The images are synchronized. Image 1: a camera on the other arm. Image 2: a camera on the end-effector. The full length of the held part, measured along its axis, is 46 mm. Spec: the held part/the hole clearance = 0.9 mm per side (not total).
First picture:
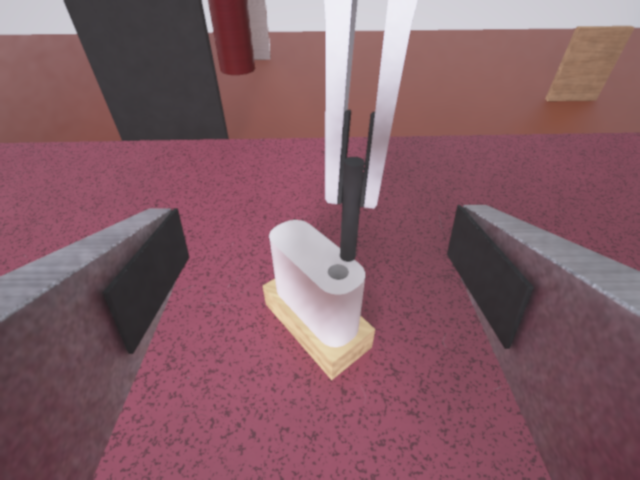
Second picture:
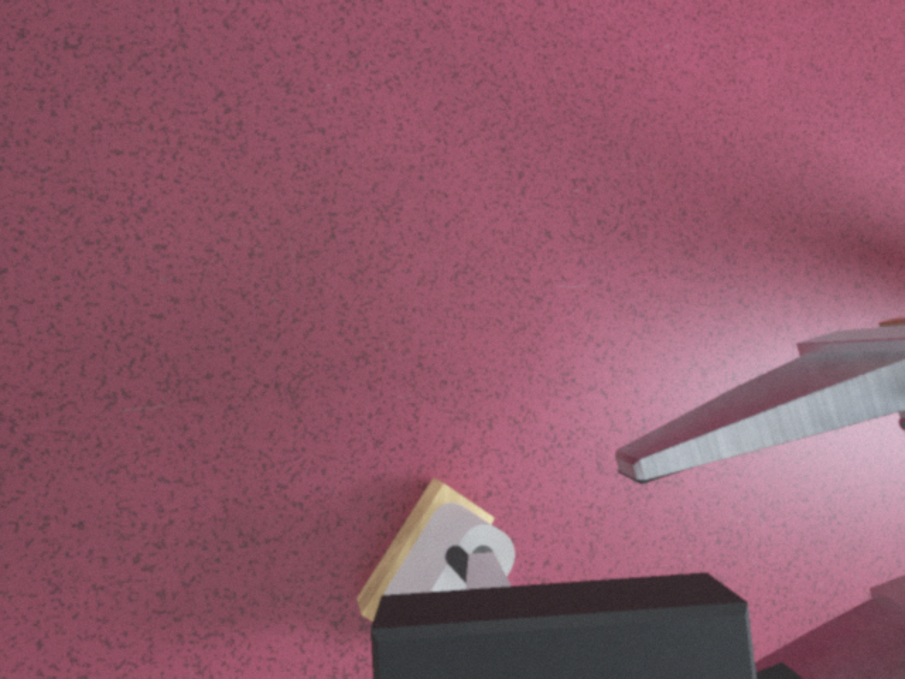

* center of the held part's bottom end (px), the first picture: (347, 256)
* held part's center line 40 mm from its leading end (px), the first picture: (353, 177)
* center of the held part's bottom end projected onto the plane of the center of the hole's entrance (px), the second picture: (454, 555)
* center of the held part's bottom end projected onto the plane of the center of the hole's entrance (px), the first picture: (347, 256)
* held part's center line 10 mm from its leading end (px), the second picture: (464, 565)
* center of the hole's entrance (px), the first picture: (338, 271)
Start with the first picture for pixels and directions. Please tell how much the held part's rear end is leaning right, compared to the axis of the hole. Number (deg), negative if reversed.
0
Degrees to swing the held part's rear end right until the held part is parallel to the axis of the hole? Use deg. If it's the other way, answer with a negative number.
0
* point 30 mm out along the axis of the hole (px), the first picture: (340, 215)
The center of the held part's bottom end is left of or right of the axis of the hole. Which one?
right
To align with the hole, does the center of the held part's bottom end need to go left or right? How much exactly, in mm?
left, 4 mm
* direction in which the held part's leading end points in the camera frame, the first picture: [0.00, 0.74, 0.67]
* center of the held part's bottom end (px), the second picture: (454, 555)
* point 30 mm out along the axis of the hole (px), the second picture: (518, 590)
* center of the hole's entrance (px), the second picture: (482, 558)
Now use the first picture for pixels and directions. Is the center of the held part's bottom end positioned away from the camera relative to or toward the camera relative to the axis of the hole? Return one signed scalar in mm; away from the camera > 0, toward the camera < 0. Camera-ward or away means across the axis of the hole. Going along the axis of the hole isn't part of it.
10
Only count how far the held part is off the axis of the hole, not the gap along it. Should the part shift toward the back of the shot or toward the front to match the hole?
Toward the front
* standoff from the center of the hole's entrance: 0 mm
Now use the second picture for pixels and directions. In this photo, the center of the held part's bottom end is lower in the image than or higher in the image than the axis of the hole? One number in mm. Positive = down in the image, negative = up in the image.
-2
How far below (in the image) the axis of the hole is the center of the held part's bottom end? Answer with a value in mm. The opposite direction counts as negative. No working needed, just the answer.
-2
